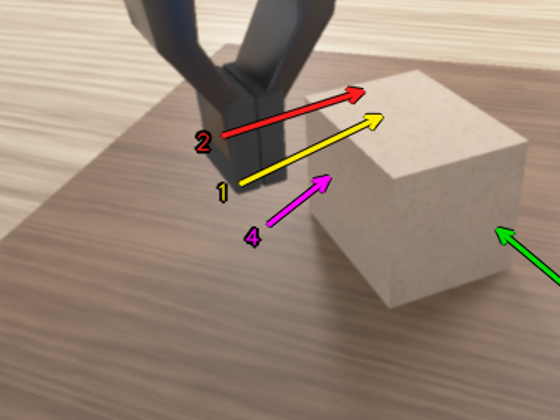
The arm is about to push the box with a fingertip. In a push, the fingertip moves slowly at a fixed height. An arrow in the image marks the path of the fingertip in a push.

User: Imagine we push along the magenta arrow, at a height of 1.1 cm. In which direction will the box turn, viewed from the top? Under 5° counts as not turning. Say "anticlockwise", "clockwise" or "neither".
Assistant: clockwise
